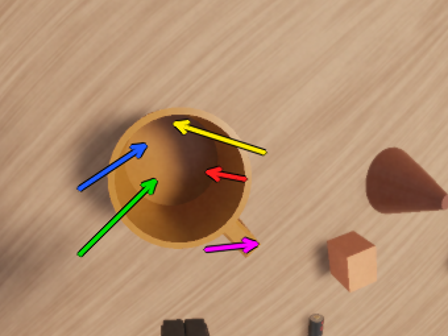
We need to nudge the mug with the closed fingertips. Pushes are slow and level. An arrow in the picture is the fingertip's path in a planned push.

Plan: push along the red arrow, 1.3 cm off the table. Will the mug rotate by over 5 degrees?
No.
